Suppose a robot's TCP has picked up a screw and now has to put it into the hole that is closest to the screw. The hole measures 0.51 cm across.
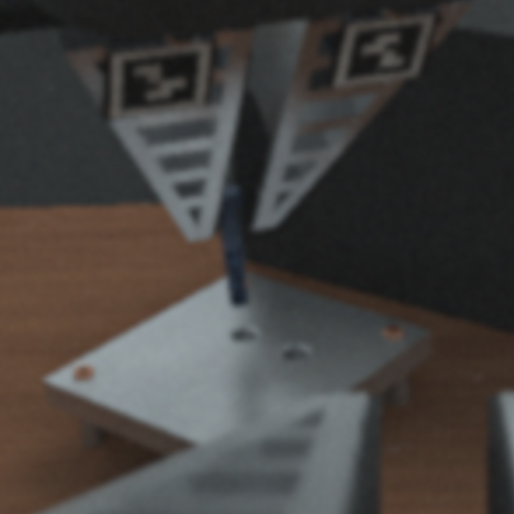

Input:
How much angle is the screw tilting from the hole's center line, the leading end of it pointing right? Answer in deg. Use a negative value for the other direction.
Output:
2
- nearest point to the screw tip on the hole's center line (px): (240, 300)

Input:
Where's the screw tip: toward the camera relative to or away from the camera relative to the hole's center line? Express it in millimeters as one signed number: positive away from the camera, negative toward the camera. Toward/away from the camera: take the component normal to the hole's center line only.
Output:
-1
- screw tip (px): (239, 302)
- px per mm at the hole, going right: 4.9
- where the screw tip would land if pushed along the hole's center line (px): (242, 336)
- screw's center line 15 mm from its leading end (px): (230, 236)
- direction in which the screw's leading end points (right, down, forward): [0.05, 0.88, 0.47]
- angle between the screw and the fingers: 33°
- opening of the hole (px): (244, 334)
